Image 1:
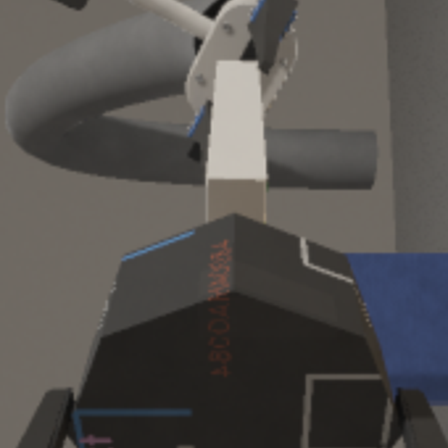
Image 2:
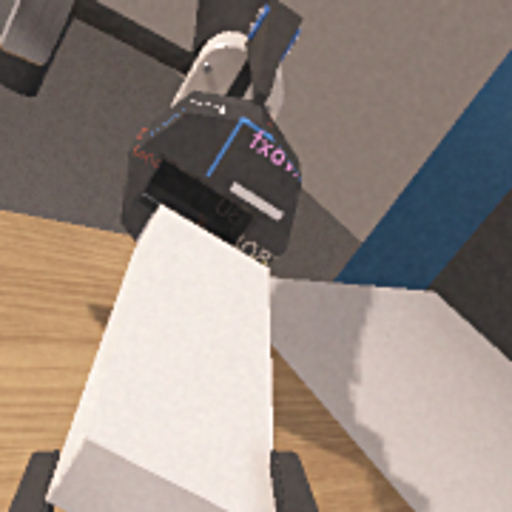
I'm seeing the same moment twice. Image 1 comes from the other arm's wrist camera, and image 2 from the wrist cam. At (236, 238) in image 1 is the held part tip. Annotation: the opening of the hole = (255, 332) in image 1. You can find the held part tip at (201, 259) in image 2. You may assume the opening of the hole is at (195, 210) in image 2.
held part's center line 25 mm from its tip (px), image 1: (236, 206)
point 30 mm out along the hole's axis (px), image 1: (253, 274)
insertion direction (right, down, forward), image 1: [0.00, 0.60, -0.80]
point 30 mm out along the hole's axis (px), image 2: (190, 236)
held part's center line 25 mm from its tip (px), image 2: (196, 288)
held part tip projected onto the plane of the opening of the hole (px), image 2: (211, 203)
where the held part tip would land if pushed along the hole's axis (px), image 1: (233, 344)
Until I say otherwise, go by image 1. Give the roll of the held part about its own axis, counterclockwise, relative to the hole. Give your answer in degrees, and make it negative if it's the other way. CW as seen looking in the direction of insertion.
+1
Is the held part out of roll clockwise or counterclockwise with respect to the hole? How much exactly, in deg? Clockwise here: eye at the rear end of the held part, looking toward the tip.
counterclockwise, 1 degree
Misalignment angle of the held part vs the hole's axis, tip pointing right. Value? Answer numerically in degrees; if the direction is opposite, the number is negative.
0
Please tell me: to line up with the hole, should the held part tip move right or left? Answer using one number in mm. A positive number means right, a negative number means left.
+5.7
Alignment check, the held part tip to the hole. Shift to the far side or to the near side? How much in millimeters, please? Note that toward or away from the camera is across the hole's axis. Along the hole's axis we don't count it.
near side, 3.8 mm
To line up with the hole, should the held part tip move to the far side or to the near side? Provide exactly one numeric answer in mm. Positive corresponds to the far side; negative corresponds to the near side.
-3.8
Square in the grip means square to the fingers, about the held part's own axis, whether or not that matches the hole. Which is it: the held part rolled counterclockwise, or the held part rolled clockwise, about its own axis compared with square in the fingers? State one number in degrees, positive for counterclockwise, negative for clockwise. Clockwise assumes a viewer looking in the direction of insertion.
-30
